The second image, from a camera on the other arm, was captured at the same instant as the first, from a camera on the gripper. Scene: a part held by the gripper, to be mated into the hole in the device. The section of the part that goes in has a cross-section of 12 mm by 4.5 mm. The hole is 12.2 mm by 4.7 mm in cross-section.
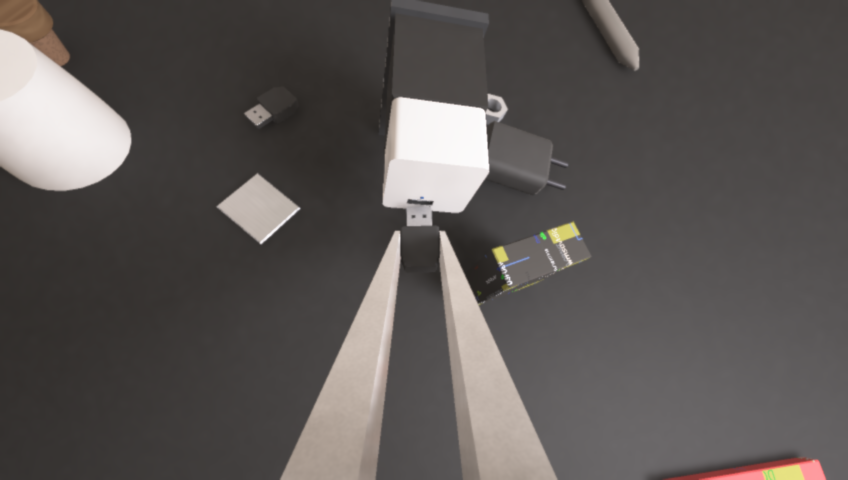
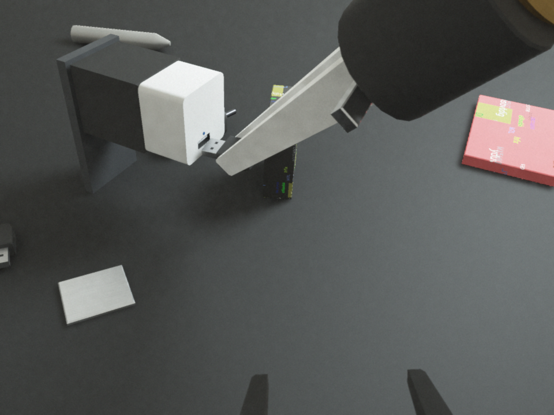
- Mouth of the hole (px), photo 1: (420, 202)
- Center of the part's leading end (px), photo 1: (418, 208)
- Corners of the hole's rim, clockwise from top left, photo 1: (408, 198), (433, 201), (431, 205), (407, 203)
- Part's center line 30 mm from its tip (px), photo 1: (420, 265)
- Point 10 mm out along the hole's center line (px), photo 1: (420, 221)
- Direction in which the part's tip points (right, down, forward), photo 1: [-0.03, -0.91, 0.42]
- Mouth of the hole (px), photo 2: (203, 140)
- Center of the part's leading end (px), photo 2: (206, 146)
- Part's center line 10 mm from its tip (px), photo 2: (221, 150)
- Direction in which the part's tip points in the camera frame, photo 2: [-0.90, -0.24, 0.37]
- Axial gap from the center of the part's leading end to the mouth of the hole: 1.8 mm
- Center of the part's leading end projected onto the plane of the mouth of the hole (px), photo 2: (204, 145)
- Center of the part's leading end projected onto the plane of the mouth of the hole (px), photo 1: (418, 205)

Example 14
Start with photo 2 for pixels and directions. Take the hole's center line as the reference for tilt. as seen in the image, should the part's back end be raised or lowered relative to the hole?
it should be lowered.

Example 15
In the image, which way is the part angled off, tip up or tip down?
Tip down

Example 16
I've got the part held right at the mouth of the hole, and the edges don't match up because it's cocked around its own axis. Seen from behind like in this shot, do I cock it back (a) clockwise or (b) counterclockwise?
a

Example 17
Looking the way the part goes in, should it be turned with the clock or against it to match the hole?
With it

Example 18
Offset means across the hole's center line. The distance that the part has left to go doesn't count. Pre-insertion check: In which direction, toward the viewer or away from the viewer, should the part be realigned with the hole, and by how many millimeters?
Toward the viewer, 2.1 mm

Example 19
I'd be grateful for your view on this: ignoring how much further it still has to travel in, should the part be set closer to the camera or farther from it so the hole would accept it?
closer
